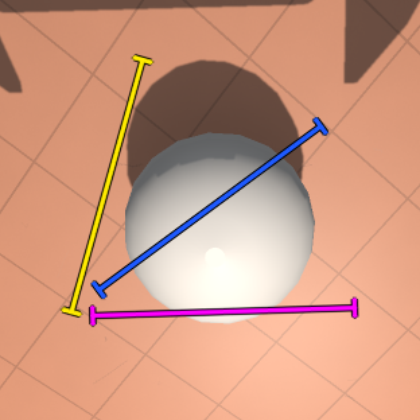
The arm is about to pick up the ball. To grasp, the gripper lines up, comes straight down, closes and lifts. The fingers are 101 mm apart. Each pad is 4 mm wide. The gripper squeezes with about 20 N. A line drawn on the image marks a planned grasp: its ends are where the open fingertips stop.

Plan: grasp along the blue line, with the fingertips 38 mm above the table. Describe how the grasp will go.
It's held firmly, and lifts cleanly.
